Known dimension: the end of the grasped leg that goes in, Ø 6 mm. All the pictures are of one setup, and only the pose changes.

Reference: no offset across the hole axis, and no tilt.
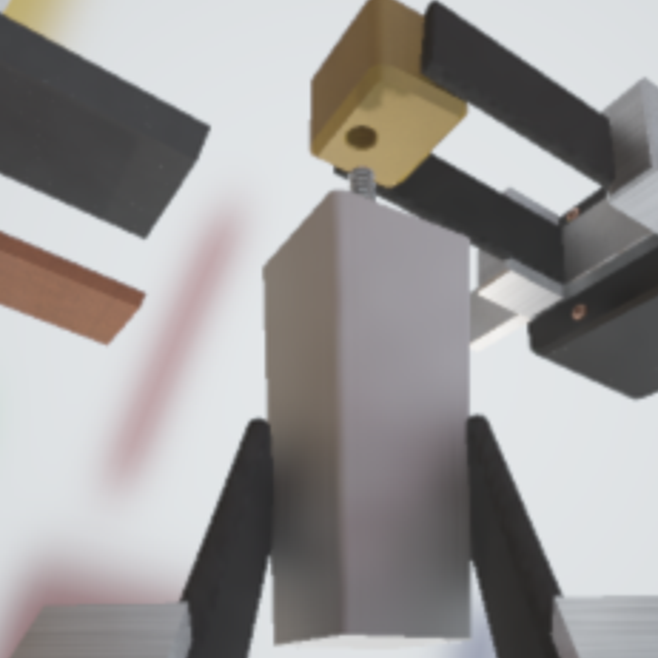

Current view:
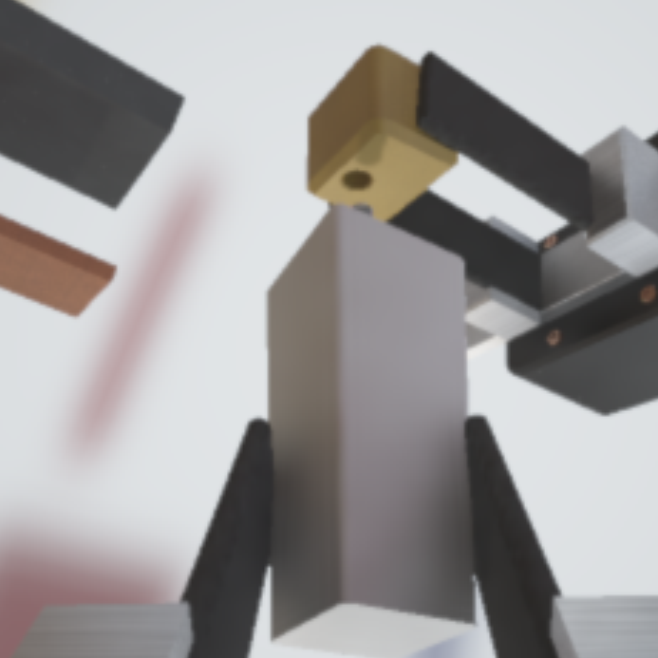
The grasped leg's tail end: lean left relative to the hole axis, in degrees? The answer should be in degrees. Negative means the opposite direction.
0

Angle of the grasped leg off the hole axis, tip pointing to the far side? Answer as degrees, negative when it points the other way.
13

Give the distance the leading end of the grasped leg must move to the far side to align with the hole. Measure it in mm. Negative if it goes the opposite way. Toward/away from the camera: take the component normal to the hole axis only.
-1

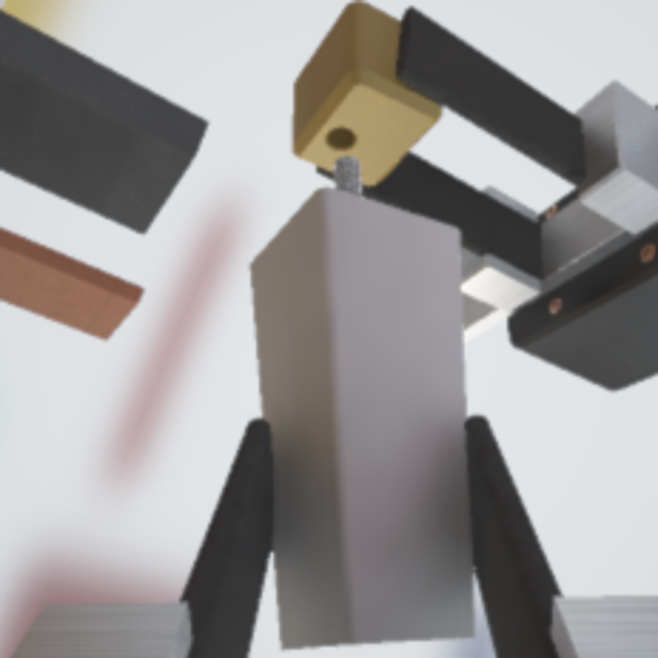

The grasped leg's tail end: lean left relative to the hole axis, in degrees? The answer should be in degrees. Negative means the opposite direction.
-3

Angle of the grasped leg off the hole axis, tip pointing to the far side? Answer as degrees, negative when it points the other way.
-3

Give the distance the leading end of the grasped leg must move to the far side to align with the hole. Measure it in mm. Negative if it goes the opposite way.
10

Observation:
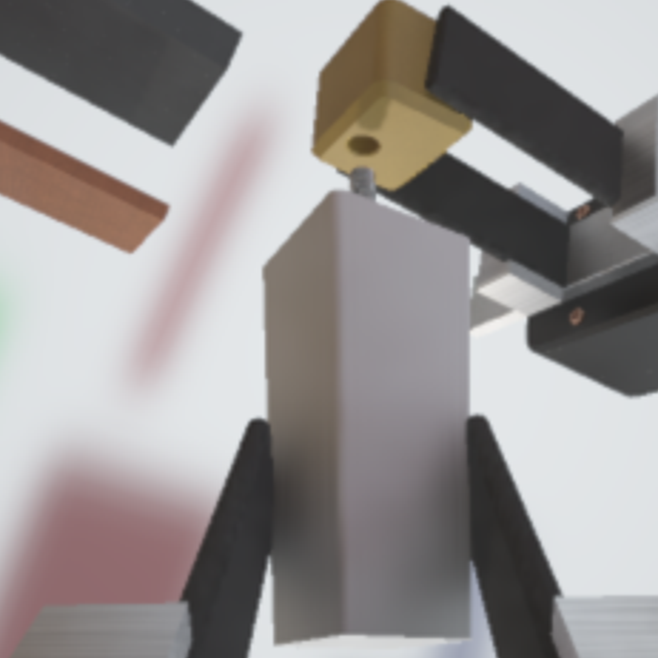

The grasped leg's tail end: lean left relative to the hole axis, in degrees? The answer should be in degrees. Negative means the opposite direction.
-4

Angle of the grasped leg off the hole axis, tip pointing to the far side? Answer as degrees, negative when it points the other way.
7

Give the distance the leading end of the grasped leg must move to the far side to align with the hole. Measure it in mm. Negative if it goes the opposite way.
0

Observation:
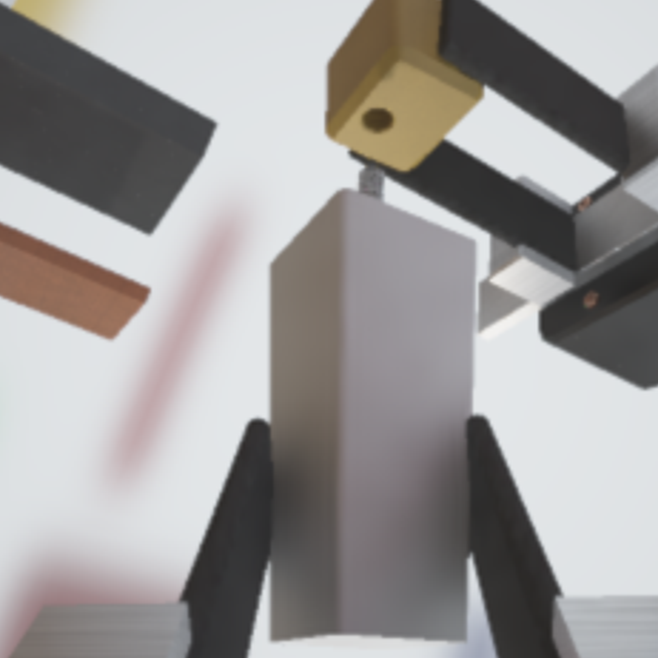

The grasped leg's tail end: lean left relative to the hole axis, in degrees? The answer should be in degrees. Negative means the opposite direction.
1

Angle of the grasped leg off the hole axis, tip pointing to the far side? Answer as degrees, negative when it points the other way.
0

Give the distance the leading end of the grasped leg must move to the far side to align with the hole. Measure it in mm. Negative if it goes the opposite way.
-1

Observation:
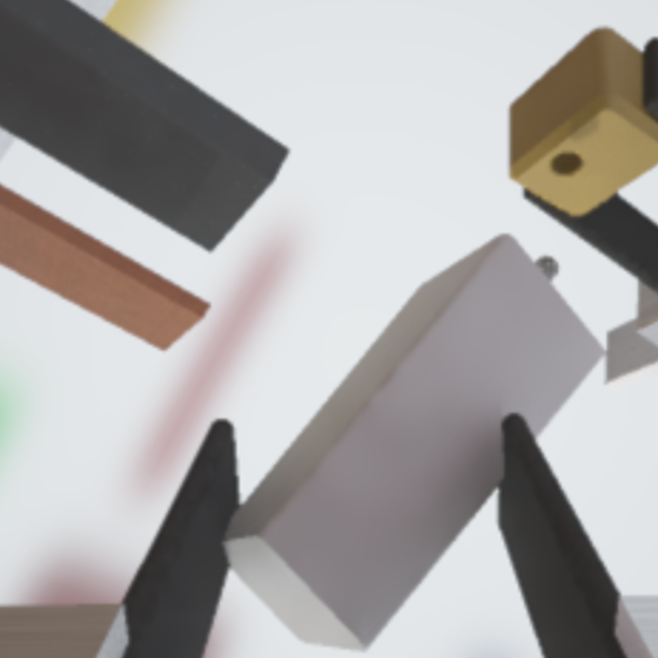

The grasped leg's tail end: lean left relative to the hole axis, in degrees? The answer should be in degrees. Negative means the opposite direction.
25

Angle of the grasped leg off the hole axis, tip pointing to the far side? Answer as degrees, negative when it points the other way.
20

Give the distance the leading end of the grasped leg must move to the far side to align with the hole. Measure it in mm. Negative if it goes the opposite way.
-11
